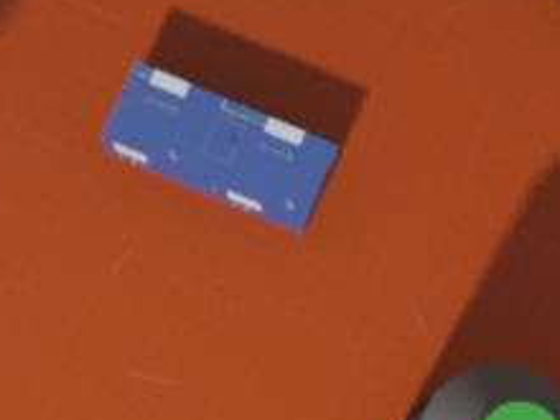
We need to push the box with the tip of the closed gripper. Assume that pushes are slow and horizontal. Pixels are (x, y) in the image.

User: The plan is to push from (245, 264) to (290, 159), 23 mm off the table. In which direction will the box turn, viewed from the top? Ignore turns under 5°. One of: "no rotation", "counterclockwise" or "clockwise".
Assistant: counterclockwise
